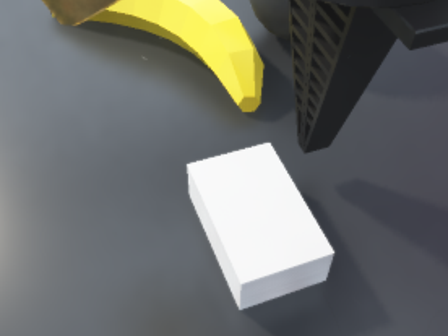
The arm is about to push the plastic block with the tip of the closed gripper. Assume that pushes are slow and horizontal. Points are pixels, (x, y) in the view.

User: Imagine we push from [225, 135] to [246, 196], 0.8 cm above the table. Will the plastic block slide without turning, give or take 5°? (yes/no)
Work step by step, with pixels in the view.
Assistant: In the view, it goes mostly down.
The center of mass is at [255, 221].
The push's line passes through the center of mass.
Pushing down, through the center of mass, slides it with almost no turn.
Answer: yes
